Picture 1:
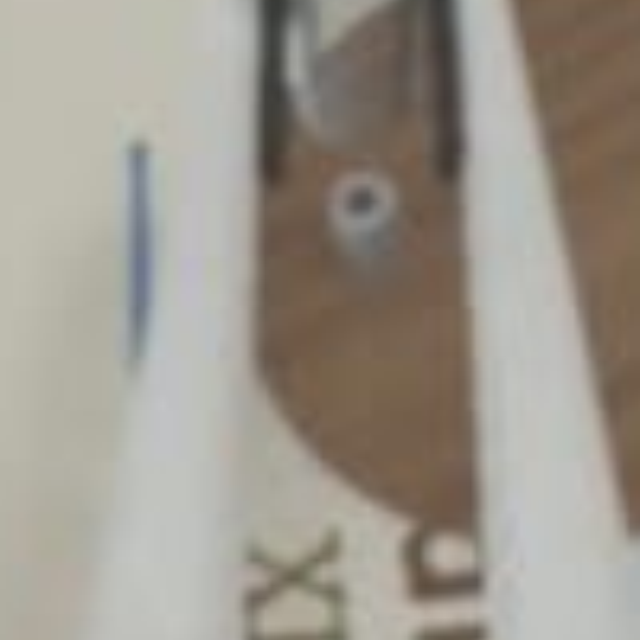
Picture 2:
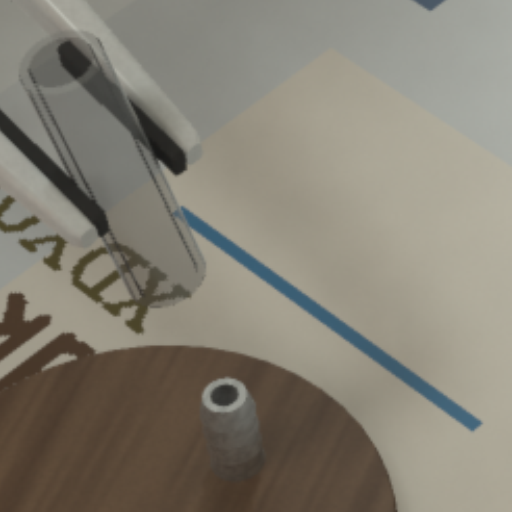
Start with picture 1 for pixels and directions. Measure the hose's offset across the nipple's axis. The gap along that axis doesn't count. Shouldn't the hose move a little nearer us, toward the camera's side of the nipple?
No

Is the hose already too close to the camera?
Yes

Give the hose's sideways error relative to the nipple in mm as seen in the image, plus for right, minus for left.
+3.1 mm

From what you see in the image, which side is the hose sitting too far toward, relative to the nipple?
The right

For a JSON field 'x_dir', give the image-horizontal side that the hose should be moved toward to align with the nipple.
left

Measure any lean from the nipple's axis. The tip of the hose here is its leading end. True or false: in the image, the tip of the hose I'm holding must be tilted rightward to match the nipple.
True

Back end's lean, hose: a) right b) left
a

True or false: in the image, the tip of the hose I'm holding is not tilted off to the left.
False

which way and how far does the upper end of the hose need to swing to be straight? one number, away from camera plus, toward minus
+7°
